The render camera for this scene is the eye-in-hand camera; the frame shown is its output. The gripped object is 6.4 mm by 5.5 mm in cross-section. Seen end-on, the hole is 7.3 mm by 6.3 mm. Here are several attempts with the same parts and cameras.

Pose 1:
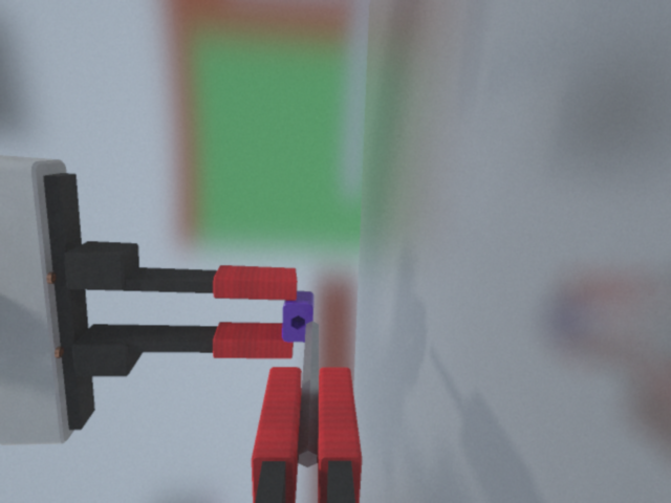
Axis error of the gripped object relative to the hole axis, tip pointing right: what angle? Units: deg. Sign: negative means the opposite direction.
-1

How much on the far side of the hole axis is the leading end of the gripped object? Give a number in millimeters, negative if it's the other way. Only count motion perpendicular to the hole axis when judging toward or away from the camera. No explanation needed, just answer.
-2

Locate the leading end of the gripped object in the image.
(312, 327)

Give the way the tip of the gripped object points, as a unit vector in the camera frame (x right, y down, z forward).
[-0.04, -0.29, 0.96]

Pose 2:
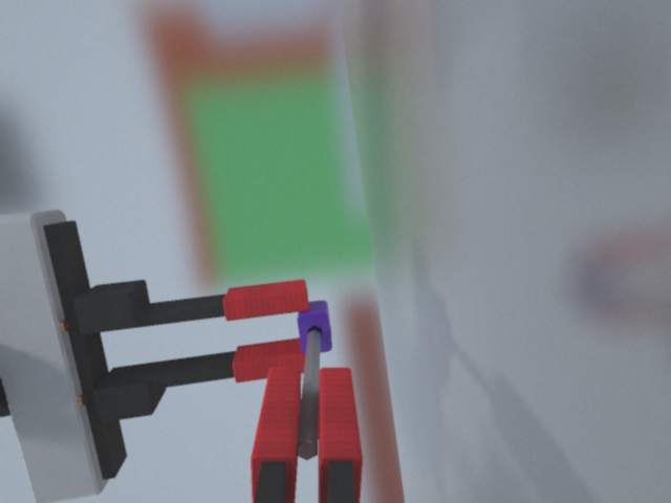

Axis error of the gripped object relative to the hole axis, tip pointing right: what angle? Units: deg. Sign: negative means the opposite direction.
0

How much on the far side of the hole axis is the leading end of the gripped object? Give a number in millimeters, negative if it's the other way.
1

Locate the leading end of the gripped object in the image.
(314, 336)

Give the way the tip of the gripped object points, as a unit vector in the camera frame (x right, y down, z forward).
[-0.03, -0.20, 0.98]

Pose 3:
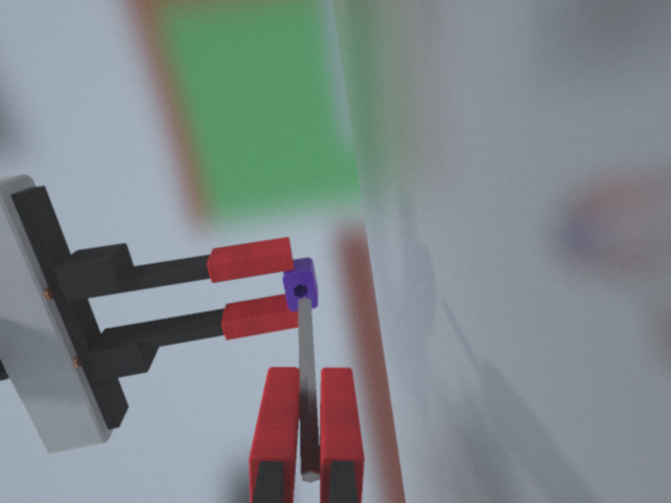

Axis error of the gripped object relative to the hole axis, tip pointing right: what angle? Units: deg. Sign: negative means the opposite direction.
-3

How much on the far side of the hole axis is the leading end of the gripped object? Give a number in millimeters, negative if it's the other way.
0

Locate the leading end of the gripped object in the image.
(304, 302)

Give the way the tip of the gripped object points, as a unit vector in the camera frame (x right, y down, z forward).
[-0.09, -0.54, 0.83]

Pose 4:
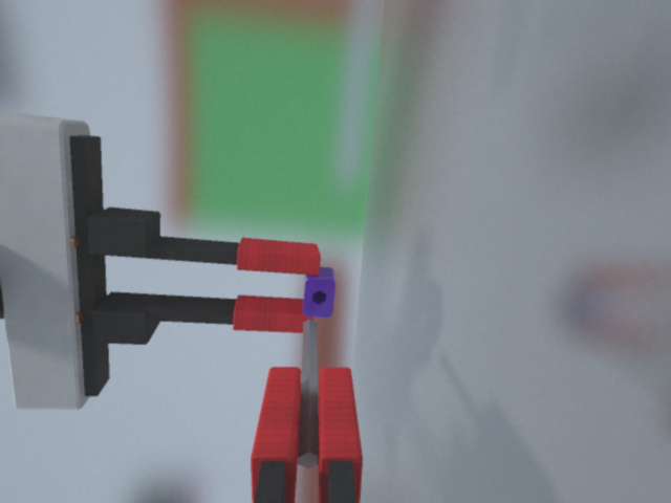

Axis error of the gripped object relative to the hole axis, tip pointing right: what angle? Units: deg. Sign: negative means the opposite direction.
-1

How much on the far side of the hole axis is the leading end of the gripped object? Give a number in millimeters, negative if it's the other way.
9

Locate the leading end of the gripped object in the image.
(309, 325)

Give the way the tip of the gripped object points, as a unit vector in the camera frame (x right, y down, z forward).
[-0.06, -0.31, 0.95]

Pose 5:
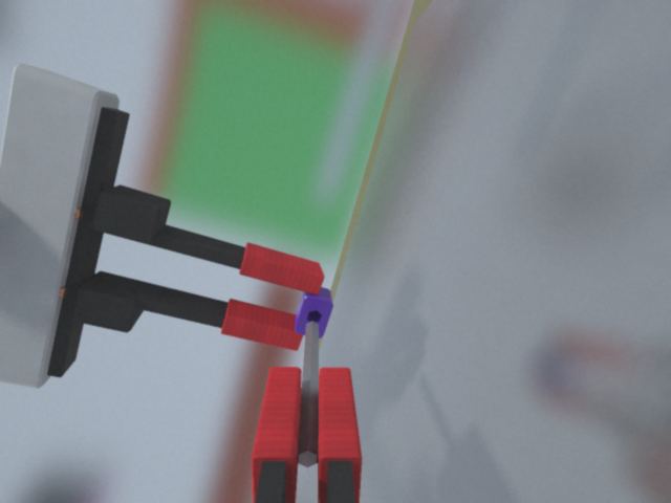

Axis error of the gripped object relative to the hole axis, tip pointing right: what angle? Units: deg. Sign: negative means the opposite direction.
2

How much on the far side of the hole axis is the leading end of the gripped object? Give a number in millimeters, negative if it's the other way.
1

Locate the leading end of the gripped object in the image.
(312, 327)

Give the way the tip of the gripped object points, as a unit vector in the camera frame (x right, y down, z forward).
[-0.04, -0.29, 0.96]

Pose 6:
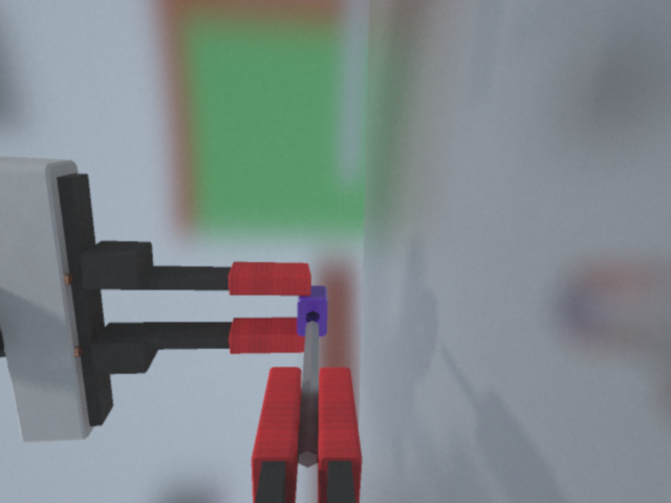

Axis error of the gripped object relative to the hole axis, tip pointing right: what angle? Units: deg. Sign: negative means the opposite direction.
0

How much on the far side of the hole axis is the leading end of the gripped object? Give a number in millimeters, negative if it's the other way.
0

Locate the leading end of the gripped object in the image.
(312, 327)

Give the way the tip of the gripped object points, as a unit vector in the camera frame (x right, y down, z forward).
[-0.04, -0.29, 0.96]

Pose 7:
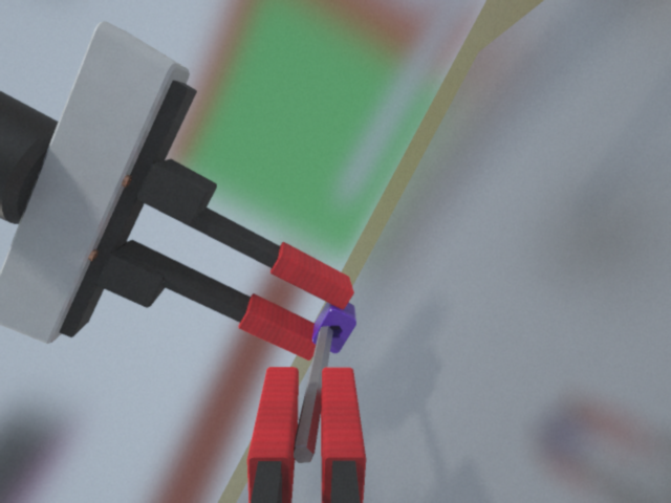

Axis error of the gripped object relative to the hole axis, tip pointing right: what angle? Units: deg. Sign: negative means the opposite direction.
3

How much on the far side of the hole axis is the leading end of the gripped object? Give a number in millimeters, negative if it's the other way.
0

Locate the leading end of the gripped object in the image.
(325, 331)

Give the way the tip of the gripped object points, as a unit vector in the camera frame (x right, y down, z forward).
[0.06, -0.25, 0.97]

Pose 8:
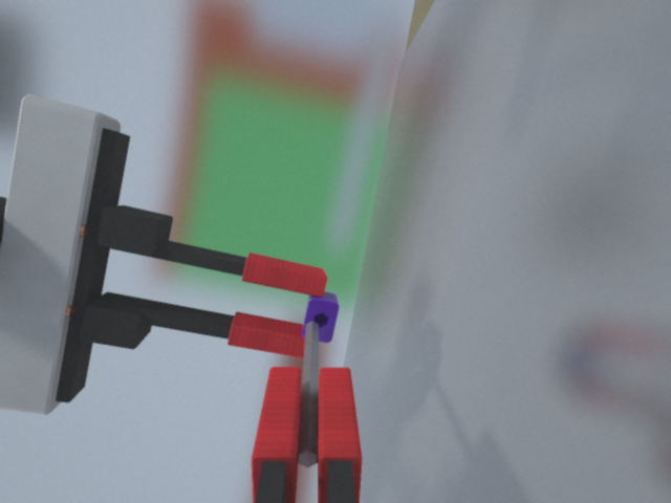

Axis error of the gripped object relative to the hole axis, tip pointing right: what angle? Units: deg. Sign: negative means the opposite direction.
0

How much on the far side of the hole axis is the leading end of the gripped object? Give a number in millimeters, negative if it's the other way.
2

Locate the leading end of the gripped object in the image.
(312, 327)

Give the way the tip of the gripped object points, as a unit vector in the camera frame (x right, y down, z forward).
[-0.04, -0.29, 0.96]
